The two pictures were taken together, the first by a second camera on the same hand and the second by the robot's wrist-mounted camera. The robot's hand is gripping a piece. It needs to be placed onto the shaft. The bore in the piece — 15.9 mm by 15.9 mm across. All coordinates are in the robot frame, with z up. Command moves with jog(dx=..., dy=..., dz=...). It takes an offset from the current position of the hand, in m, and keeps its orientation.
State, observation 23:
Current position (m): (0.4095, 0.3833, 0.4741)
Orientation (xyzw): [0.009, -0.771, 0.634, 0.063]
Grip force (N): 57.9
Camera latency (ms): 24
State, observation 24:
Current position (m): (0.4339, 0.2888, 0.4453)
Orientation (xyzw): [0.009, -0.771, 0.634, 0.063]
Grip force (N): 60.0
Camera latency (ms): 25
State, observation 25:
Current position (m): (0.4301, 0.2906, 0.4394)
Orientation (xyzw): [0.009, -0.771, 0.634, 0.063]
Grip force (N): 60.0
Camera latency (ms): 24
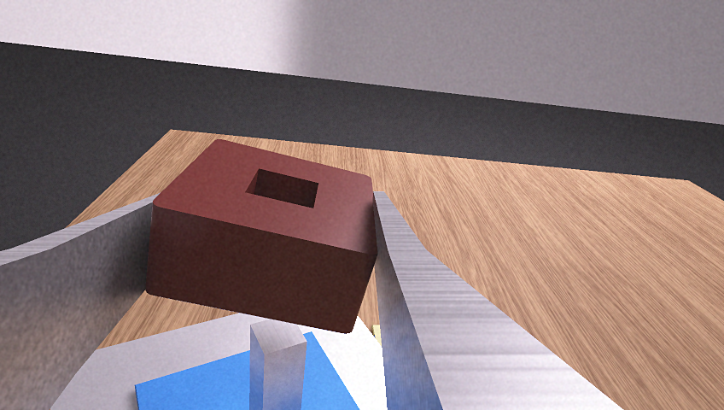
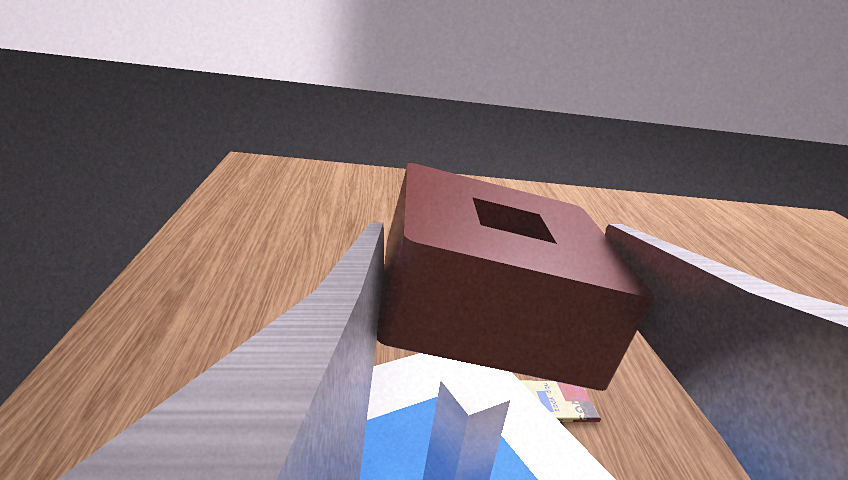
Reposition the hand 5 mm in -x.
jog(dx=-0.0050, dy=0.0000, dz=0.0000)

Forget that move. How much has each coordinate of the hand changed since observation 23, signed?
(0.0206, -0.0927, -0.0347)

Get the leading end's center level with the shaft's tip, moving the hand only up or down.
jog(dx=0.0000, dy=0.0000, dz=-0.0264)

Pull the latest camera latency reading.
24 ms
